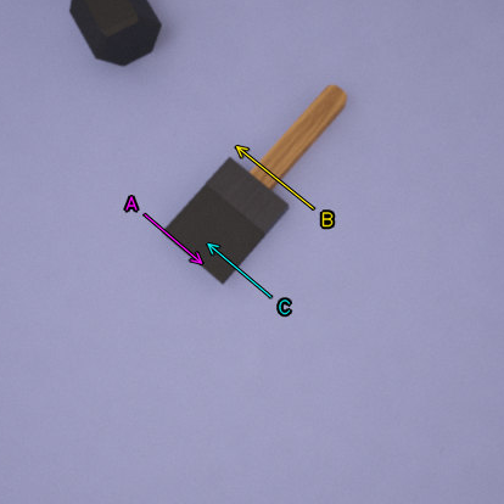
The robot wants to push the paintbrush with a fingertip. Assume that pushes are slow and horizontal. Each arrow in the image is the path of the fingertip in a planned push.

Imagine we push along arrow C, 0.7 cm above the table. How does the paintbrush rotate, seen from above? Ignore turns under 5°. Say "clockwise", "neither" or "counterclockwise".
clockwise
